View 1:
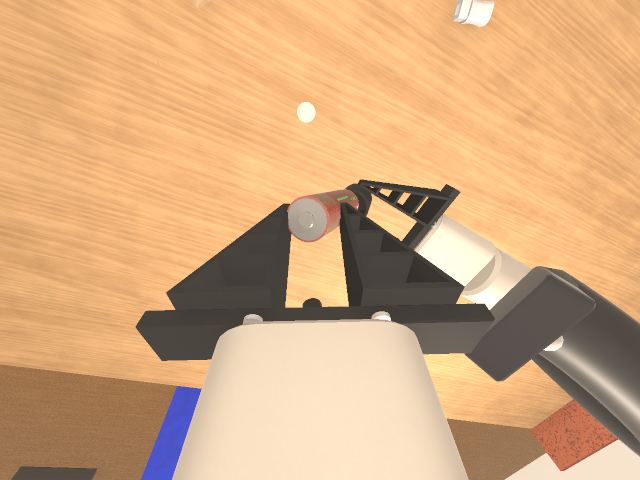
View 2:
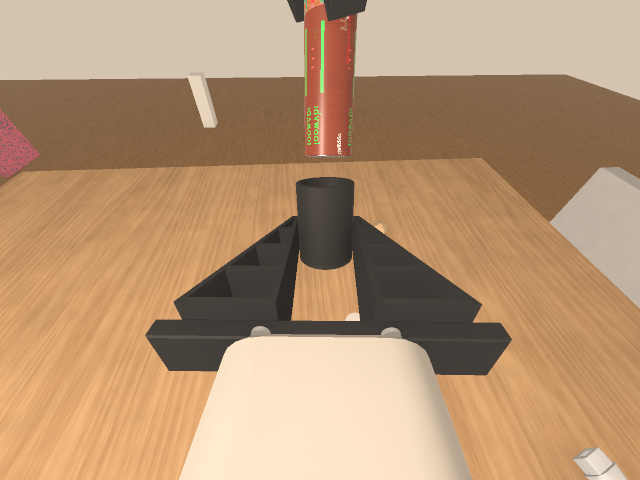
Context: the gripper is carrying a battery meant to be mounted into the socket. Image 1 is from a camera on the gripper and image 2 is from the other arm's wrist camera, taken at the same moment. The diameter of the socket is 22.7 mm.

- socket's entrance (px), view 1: (350, 206)
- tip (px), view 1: (344, 204)
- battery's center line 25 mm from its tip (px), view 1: (334, 208)
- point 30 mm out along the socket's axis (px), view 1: (344, 216)
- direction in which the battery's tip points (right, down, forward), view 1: [0.33, -0.23, 0.92]
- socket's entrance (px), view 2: (324, 181)
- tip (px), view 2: (327, 156)
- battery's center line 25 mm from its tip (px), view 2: (329, 95)
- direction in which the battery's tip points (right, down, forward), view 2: [-0.01, 0.96, 0.29]
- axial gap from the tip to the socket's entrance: 10.3 mm
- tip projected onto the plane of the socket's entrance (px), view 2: (328, 179)
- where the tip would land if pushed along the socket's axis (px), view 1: (346, 201)

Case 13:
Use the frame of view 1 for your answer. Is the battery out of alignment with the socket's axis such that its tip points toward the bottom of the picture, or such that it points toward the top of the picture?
down

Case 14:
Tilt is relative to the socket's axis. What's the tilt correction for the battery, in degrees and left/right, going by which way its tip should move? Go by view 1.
5° left

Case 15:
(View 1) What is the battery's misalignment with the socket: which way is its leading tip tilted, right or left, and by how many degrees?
Right, 5 degrees

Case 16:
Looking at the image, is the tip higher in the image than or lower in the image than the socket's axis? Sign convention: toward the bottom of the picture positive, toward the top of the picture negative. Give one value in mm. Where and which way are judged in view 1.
-3.7

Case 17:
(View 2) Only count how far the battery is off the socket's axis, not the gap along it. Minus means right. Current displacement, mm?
-1.5 mm
